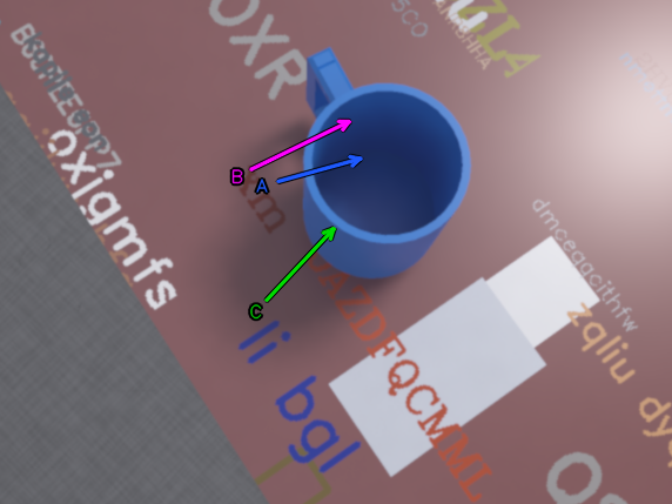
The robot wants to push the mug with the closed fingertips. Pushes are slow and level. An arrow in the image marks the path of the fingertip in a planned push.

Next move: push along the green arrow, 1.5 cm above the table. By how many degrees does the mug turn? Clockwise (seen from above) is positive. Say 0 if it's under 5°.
0
